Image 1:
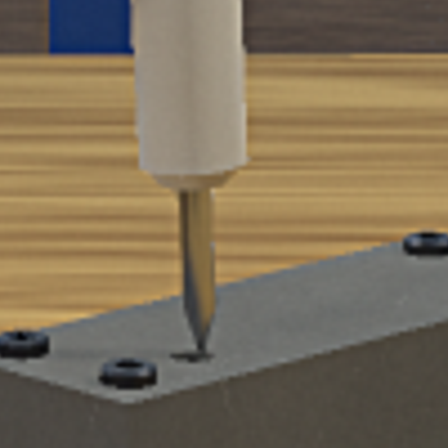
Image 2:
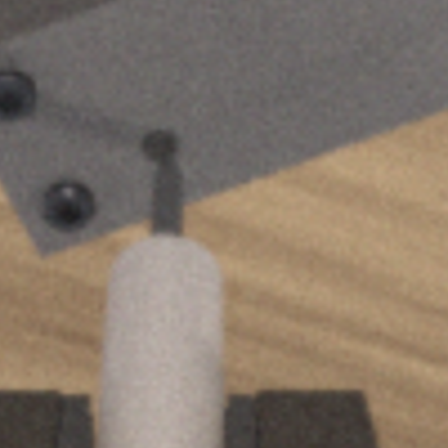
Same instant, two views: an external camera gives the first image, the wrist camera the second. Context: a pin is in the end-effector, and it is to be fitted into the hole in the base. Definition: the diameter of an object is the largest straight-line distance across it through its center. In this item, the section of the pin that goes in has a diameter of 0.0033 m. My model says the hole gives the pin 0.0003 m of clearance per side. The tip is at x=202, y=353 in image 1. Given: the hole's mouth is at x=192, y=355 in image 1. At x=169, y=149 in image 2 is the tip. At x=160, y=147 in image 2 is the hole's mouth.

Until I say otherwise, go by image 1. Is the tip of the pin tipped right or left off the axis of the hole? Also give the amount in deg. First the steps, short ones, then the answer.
Tip at x=202, y=353
30 mm back along its center line: x=188, y=55
If it were straight, that would be at x=206, y=53
The difference has a component of 18.2 px left
At about 10.54 px/mm, that's 18.2 / 10.54 = 1.7 mm
Its tail end leans asin(1.7 / 30) = 3° that way, so its tip points right
So: right, 3 degrees

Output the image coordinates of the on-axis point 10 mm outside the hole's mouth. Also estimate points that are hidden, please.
x=194, y=257

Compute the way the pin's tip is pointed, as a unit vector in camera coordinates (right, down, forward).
[0.10, 0.95, 0.31]

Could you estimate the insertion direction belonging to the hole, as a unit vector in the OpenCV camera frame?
[0.04, 0.95, 0.30]

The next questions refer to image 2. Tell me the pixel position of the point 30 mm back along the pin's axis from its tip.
x=162, y=365

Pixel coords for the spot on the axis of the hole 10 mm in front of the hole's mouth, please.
x=164, y=211

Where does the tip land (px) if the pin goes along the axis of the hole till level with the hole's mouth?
x=169, y=148

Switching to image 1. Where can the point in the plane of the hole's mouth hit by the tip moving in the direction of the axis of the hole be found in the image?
x=202, y=355
